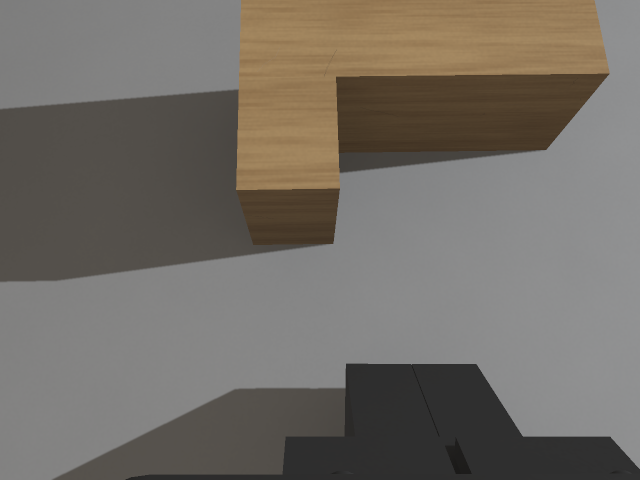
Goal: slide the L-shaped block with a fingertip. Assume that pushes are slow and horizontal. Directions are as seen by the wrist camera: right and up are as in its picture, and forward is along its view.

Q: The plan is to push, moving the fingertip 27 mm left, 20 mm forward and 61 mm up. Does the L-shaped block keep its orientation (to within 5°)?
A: No
